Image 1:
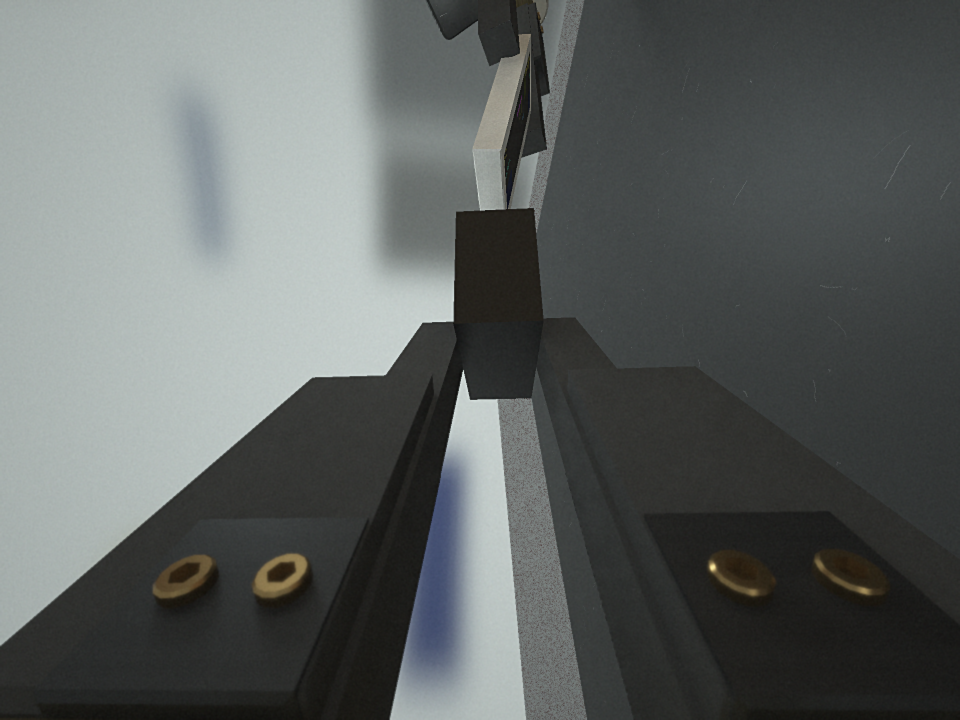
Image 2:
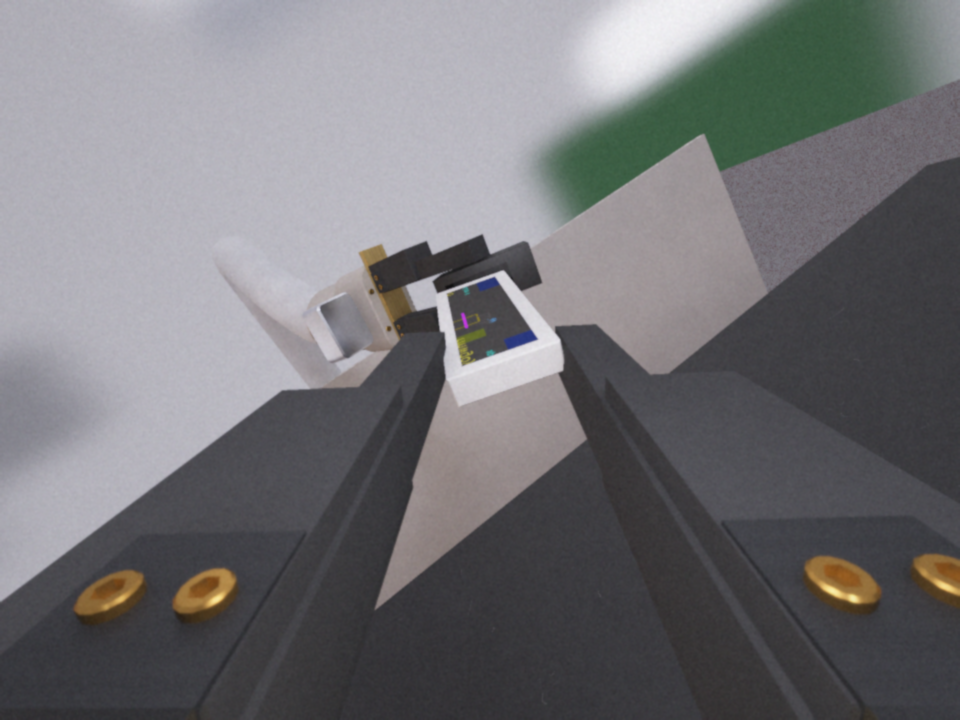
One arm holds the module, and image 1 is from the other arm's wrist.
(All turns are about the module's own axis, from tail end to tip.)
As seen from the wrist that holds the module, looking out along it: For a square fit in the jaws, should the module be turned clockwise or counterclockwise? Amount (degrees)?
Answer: 14 degrees clockwise
